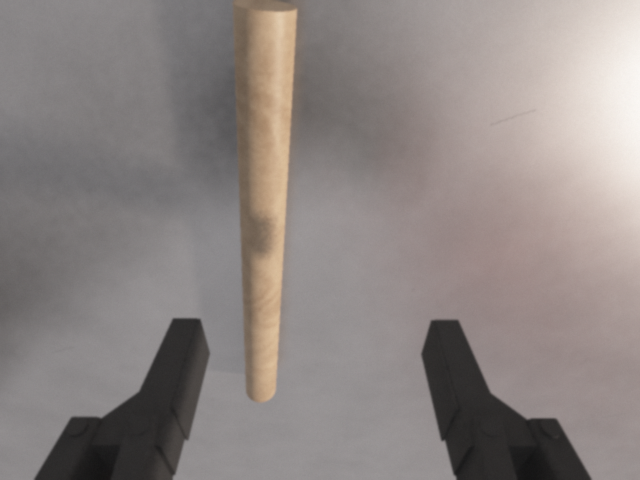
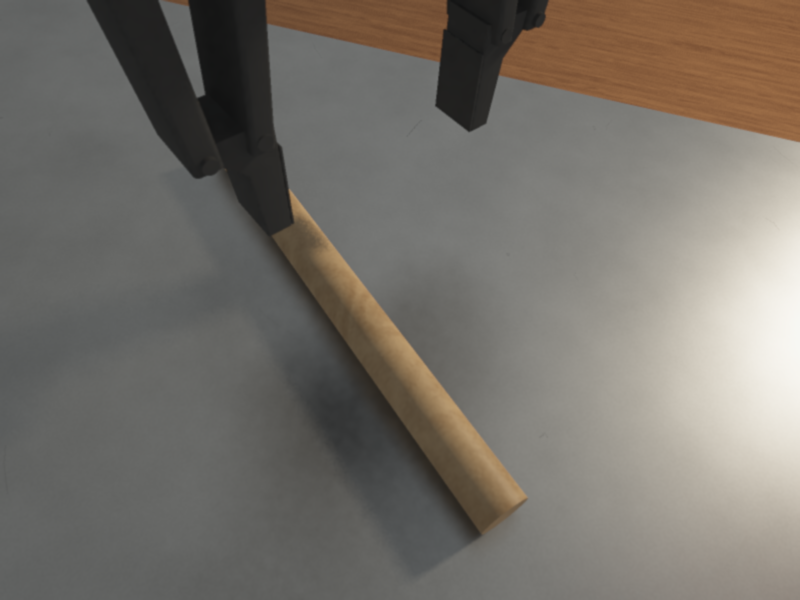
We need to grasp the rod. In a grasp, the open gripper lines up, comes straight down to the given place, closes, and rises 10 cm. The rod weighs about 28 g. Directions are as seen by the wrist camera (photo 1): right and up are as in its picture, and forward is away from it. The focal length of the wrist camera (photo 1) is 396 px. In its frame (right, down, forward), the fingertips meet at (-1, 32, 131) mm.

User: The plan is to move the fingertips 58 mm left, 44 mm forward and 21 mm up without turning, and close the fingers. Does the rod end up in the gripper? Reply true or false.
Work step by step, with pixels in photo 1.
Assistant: Open fingertips: (102, 264) and (267, 265)
Their height above the table: 5 mm
Way in: a finger hits the rod at (263, 269).
Answer: false

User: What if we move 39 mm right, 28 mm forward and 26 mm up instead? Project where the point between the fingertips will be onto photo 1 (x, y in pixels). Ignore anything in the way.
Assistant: (412, 256)
